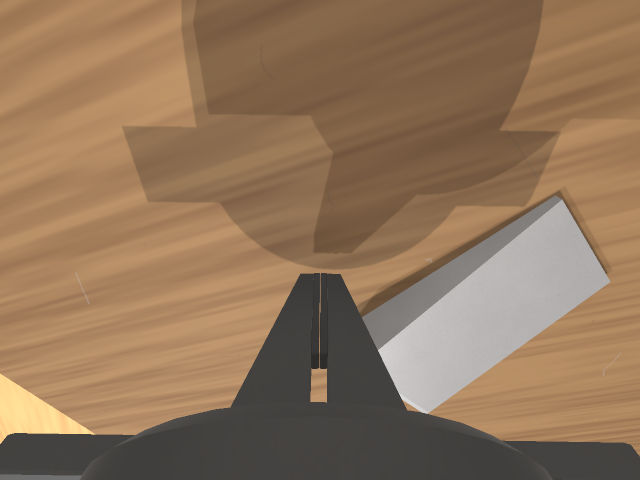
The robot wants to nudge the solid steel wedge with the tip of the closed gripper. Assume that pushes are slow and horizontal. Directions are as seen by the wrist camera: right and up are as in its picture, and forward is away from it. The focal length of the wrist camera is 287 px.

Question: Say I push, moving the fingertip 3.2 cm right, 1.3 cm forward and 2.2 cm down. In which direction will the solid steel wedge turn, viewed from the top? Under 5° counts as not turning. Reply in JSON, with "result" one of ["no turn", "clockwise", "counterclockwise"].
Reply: {"result": "counterclockwise"}

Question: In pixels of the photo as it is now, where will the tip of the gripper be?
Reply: (403, 331)

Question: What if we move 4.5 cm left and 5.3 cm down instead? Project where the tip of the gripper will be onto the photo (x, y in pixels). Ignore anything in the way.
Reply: (186, 436)
